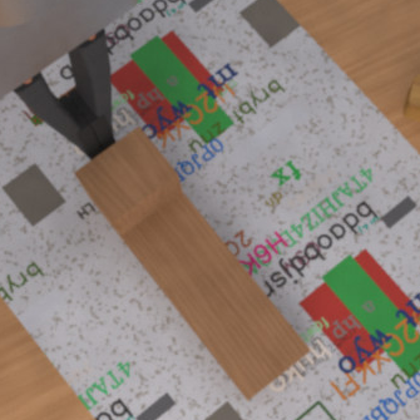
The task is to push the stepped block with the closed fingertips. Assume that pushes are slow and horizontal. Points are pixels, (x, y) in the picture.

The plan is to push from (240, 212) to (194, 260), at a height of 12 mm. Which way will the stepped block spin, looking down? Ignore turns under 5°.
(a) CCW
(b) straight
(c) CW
c
